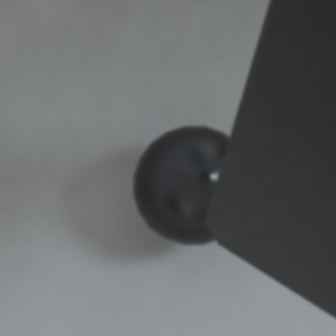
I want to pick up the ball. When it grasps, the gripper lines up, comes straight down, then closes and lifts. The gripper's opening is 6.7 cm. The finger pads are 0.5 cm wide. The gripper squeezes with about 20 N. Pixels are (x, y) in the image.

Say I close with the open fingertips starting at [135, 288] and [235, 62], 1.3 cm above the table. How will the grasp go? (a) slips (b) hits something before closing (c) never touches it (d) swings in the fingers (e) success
e
